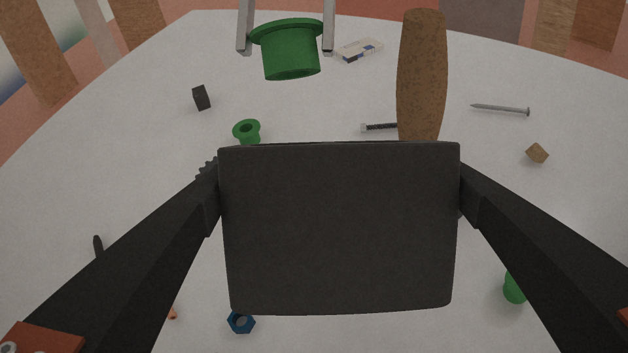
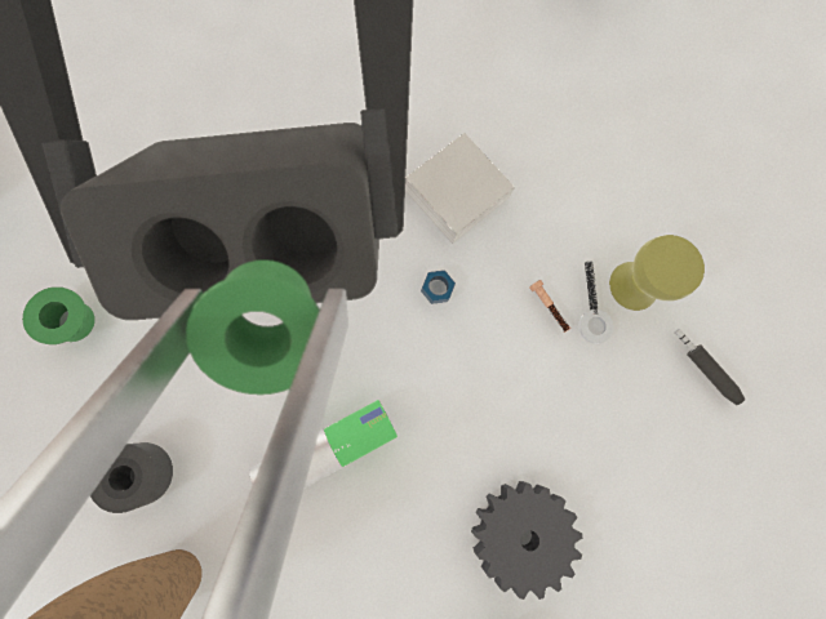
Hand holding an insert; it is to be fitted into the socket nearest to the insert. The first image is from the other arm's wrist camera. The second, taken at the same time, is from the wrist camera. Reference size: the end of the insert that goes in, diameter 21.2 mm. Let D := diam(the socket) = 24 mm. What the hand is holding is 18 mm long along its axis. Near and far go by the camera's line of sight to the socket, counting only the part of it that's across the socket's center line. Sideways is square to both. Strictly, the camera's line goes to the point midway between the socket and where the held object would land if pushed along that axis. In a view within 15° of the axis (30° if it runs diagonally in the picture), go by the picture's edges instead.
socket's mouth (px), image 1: x=287, y=143
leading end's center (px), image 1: x=293, y=74
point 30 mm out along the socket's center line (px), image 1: x=285, y=63
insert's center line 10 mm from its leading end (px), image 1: x=289, y=49
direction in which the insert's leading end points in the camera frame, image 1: [0.14, 0.98, 0.12]
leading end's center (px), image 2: x=266, y=301
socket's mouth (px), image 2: x=293, y=249
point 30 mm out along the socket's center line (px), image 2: x=272, y=301
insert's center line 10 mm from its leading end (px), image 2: x=262, y=321
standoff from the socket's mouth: 2.60 cm
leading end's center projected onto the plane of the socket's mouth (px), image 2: x=285, y=257
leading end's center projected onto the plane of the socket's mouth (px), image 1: x=294, y=143
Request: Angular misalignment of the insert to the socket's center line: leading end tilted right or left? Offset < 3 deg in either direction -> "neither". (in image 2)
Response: left
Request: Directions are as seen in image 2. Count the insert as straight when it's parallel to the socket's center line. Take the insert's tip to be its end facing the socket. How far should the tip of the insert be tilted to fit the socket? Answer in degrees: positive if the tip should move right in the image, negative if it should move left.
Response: +6°
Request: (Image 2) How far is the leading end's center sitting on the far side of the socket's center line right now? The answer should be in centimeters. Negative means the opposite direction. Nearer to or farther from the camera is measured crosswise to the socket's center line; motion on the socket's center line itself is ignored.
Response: 0.31
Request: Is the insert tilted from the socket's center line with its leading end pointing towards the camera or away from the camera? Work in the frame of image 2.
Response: away
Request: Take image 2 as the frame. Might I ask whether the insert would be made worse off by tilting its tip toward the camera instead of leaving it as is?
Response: No
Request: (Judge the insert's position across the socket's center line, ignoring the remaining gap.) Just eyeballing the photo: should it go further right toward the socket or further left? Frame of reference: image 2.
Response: It should go further right.
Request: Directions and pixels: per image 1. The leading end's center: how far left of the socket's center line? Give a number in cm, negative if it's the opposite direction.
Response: -0.28
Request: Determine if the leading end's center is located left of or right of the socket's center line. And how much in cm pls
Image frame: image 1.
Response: right, 0.28 cm
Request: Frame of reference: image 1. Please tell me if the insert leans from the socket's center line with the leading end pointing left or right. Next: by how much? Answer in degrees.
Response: right, 7 deg
